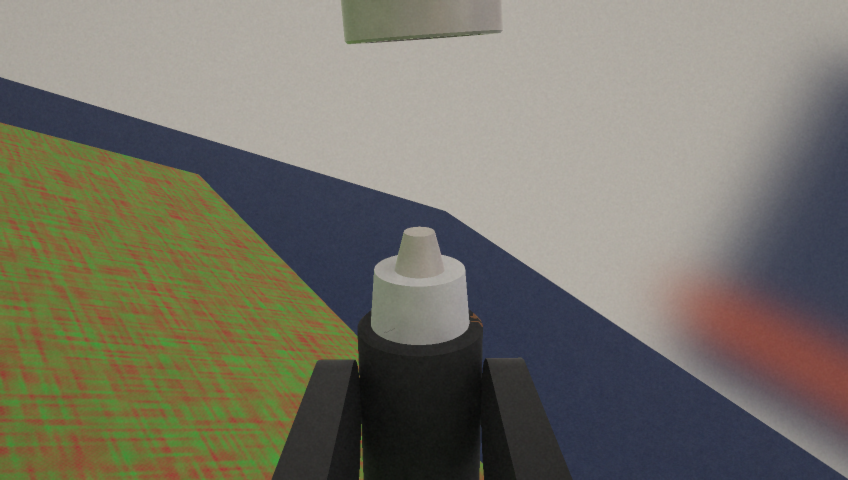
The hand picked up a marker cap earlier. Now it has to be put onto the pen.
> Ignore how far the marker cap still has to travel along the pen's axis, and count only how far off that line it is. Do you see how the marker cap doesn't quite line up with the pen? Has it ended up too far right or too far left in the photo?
It's ended up too far right.
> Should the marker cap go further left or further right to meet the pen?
left
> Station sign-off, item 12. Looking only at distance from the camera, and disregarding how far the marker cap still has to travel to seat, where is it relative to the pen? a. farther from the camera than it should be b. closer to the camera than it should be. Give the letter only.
b
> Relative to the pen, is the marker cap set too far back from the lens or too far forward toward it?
Too far forward toward the lens, 2 mm.
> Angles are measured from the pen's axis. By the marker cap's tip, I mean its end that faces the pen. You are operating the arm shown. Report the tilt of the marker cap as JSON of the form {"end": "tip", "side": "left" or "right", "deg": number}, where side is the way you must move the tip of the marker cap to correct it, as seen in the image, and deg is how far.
{"end": "tip", "side": "left", "deg": 4}
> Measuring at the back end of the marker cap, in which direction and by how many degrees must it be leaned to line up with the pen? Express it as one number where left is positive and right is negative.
-4°
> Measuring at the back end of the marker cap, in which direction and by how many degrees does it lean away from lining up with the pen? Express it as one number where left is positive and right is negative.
+4°
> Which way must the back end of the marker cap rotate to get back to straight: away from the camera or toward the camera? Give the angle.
Toward the camera, 4°
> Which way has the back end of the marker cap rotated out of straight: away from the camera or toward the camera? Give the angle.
Away from the camera, 4°
